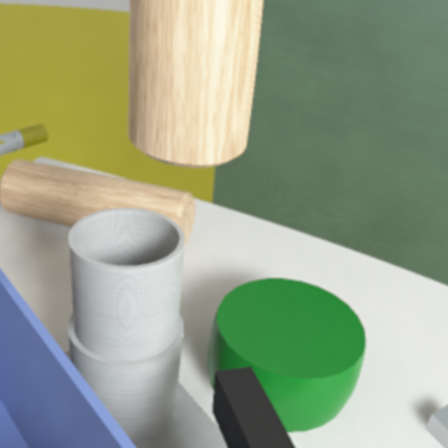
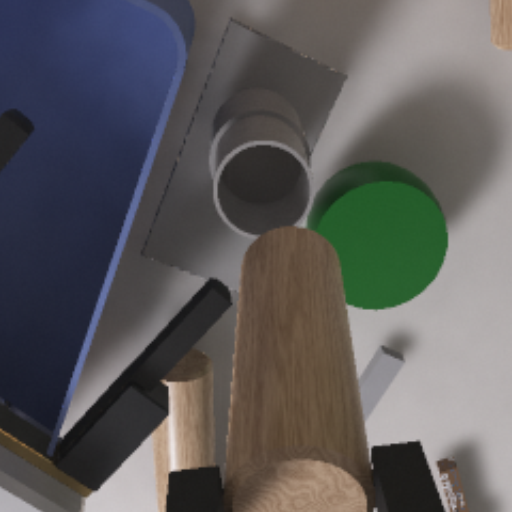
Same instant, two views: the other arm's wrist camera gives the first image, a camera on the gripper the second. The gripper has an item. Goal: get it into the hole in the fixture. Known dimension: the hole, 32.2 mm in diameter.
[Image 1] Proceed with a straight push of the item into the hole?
Not yet. Swing the item's tail end 4 degrees away from the camera, pivoting on its tip. Shift the item 17 mm left and 2 mm away from the camera. Then push it straight in.
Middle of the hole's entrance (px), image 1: (126, 235)
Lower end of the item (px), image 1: (186, 141)
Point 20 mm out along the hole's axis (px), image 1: (126, 176)
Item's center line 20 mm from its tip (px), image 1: (191, 74)
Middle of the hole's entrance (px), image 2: (264, 192)
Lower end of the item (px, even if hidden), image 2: (290, 269)
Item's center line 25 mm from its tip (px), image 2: (292, 309)
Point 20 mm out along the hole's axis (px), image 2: (266, 211)
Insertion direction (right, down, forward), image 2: [-0.08, -0.54, 0.84]
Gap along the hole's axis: 32 mm
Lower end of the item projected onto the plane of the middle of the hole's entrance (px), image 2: (284, 233)
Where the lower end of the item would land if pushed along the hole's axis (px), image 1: (181, 241)
